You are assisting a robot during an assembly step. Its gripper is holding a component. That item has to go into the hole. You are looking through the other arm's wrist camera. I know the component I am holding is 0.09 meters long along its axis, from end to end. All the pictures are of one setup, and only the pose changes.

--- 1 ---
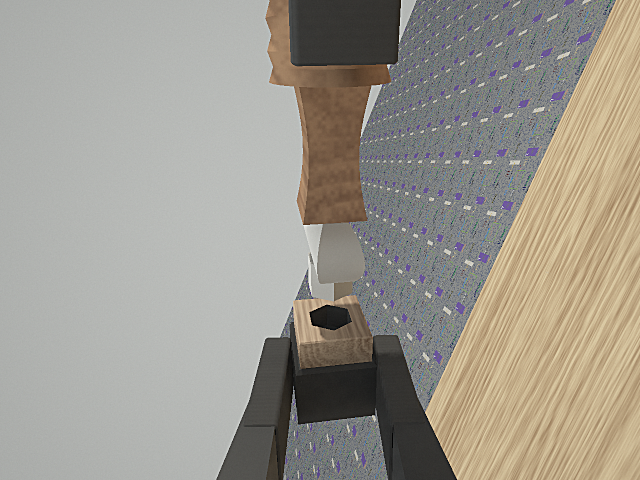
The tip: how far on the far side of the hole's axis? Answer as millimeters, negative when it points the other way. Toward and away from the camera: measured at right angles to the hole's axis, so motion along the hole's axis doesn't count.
0
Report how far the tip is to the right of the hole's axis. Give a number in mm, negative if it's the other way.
0
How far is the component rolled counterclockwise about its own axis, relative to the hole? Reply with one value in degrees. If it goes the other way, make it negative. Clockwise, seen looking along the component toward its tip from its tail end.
0
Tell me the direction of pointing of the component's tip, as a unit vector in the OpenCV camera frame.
[0.01, 0.91, 0.41]
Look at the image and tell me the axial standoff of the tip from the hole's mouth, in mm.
10 mm

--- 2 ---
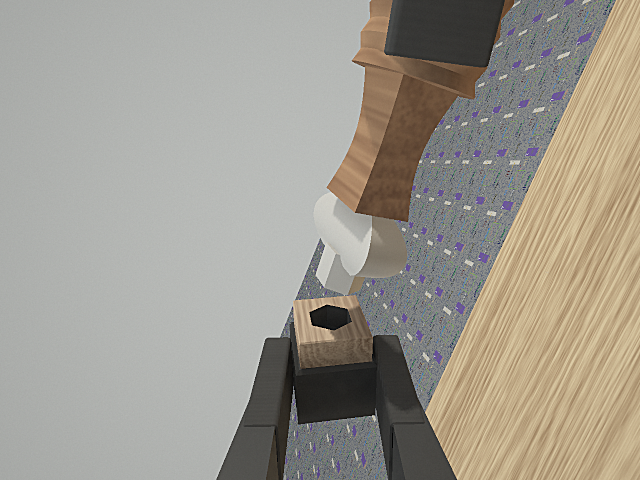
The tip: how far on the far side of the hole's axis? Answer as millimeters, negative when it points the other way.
-1
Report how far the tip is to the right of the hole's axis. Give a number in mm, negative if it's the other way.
2
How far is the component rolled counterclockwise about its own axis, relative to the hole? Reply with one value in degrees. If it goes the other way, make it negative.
14
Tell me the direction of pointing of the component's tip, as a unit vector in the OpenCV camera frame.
[-0.29, 0.89, 0.34]
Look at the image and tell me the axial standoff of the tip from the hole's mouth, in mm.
13 mm

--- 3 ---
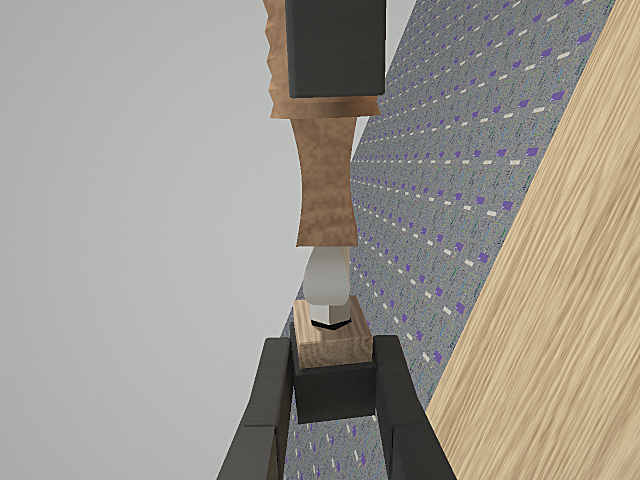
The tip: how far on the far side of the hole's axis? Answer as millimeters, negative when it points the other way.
0
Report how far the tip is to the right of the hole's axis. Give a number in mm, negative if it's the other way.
0
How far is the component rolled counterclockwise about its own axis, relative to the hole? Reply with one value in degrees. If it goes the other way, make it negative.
-12
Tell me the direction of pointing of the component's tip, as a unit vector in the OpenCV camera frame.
[0.03, 0.95, 0.31]
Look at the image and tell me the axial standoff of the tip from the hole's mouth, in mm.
1 mm

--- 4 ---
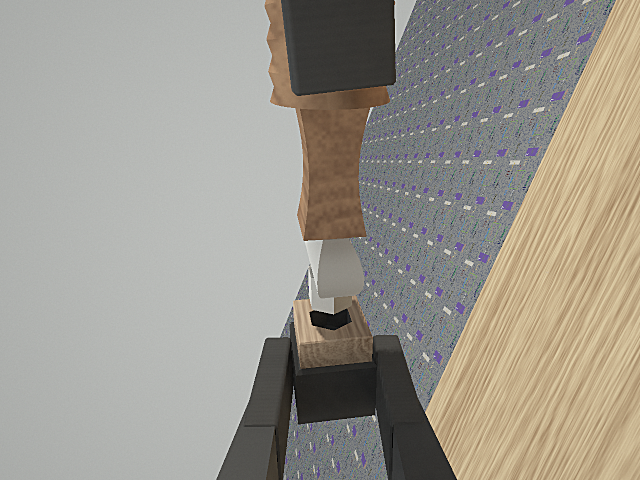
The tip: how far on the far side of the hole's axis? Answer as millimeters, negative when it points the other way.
0
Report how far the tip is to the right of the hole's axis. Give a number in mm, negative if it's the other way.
0
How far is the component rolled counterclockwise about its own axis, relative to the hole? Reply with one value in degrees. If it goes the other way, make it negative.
0
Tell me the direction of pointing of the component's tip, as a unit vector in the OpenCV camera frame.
[0.01, 0.91, 0.41]
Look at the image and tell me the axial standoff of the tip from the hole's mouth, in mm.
5 mm

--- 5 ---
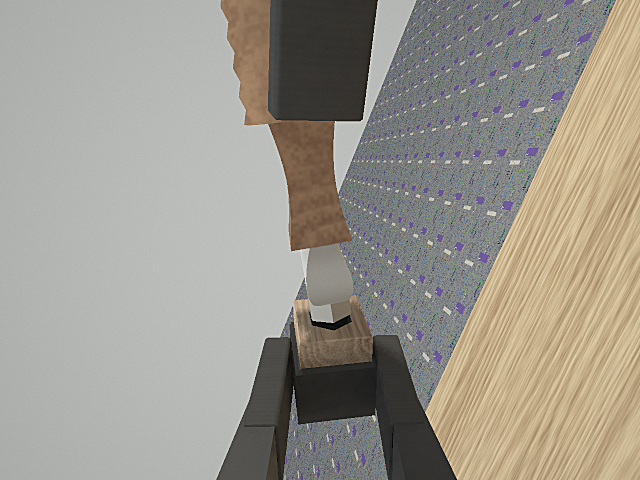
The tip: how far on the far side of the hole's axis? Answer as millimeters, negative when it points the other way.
0
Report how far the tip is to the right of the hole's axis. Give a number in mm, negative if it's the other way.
0
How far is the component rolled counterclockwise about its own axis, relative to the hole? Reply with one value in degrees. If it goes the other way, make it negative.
-1
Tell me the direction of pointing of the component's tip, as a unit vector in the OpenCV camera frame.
[0.15, 0.93, 0.33]
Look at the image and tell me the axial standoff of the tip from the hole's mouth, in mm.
2 mm
